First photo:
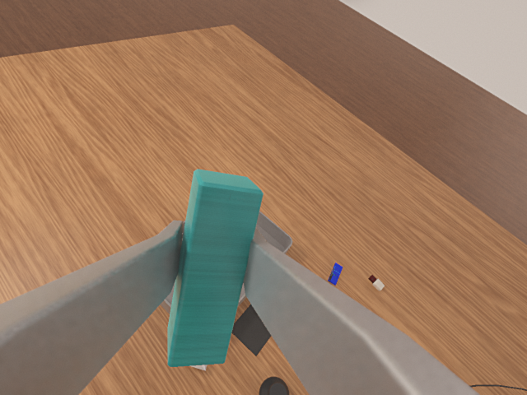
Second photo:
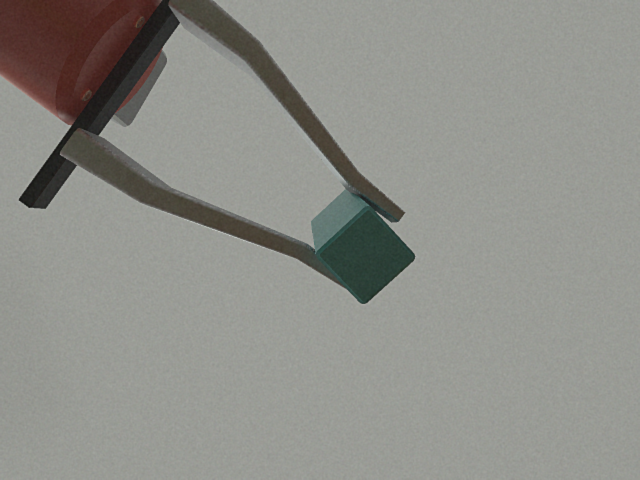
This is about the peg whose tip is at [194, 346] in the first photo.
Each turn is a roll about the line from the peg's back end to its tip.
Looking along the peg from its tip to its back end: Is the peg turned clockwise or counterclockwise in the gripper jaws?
Clockwise
